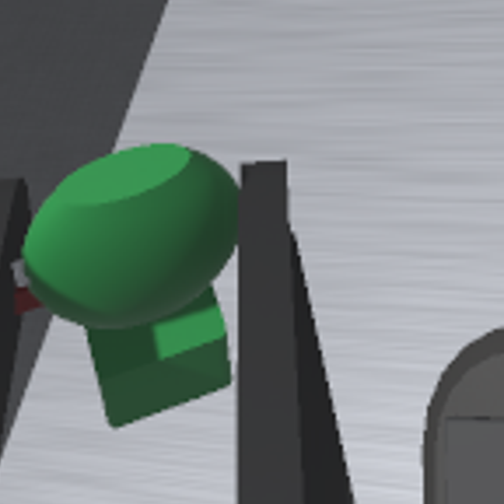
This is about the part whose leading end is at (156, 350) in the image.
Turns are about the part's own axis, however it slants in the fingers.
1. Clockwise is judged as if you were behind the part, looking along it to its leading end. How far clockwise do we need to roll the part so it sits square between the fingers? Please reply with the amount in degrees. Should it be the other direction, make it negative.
+17
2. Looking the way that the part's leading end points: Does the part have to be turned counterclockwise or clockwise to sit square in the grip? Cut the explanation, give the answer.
Clockwise
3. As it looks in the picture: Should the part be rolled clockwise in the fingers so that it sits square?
Yes
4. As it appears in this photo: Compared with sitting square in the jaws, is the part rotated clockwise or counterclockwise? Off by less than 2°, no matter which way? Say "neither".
Counterclockwise
